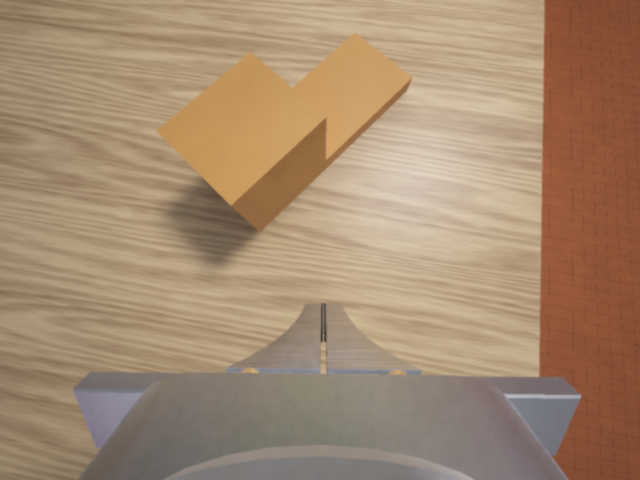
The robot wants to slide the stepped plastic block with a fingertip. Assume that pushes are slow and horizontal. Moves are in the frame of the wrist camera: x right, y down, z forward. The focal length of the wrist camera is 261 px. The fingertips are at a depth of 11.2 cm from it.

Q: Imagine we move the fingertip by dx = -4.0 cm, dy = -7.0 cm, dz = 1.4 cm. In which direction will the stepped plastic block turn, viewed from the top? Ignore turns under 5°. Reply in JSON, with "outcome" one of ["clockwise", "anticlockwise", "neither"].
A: {"outcome": "clockwise"}

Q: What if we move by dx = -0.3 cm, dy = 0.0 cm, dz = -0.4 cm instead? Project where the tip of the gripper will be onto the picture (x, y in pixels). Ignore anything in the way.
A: (315, 310)

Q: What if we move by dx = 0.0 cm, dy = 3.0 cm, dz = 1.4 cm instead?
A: (323, 363)

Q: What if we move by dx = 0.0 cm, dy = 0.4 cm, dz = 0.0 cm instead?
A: (323, 318)

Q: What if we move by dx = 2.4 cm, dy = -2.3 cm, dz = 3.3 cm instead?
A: (366, 250)

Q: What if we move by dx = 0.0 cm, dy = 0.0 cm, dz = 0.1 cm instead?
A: (323, 308)

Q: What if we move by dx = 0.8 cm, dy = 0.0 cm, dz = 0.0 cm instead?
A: (342, 307)

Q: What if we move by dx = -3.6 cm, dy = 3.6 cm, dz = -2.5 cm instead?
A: (215, 436)

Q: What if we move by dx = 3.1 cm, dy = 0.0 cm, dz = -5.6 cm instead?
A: (470, 374)
